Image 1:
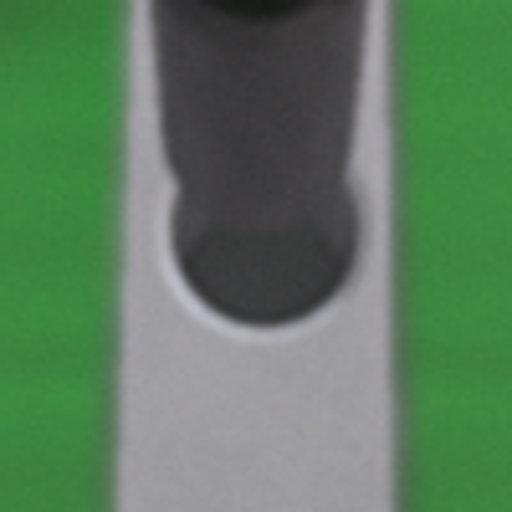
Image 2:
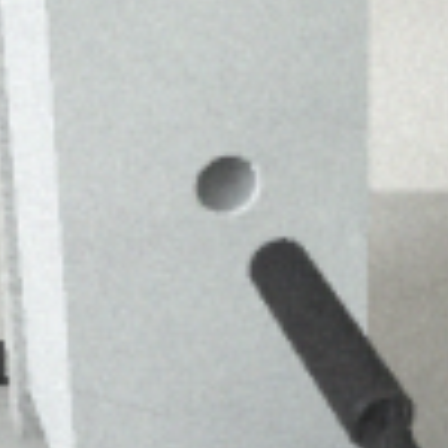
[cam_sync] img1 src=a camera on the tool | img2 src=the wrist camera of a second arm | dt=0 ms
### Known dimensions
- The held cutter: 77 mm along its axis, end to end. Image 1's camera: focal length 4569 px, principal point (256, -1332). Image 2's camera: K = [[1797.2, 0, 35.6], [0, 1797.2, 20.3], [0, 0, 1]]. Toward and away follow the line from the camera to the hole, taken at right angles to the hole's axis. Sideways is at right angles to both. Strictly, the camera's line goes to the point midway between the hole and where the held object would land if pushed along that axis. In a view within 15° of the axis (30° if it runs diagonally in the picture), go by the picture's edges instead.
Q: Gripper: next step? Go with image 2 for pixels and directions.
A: It's lined up and straight, so slide it straight in.
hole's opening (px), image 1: (264, 226)
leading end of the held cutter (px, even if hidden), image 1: (257, 133)
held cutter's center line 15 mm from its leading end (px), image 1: (258, 53)
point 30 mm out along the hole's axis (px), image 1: (267, 82)
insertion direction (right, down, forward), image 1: [0.00, 0.48, 0.88]
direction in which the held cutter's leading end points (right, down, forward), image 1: [0.00, 0.47, 0.88]
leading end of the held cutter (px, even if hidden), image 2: (276, 263)
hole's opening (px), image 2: (227, 186)
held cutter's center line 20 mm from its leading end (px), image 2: (333, 349)
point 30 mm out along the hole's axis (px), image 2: (301, 299)
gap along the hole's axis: 20.5 mm
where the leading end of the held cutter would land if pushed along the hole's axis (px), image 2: (227, 188)
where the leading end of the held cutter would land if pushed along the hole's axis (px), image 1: (256, 226)
